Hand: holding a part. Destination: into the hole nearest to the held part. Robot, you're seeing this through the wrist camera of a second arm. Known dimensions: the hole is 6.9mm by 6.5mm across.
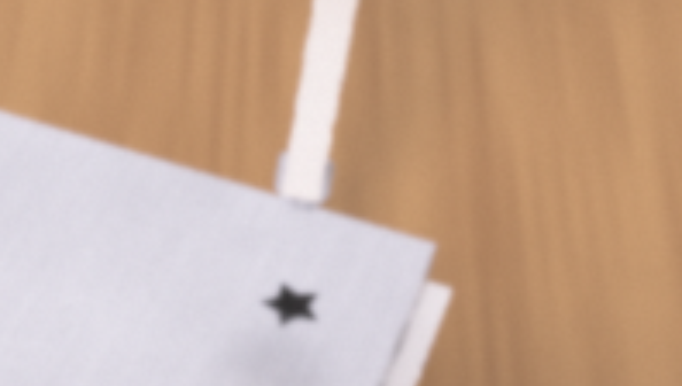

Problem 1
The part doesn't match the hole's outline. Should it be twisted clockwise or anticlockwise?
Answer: clockwise
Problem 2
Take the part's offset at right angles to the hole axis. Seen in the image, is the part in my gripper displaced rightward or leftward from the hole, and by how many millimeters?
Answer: Leftward, 0.9 mm
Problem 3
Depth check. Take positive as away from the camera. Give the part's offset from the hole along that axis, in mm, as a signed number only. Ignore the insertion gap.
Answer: +4.1
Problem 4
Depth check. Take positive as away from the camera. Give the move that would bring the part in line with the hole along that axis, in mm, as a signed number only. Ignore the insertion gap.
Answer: -4.1
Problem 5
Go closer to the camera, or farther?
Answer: Closer.
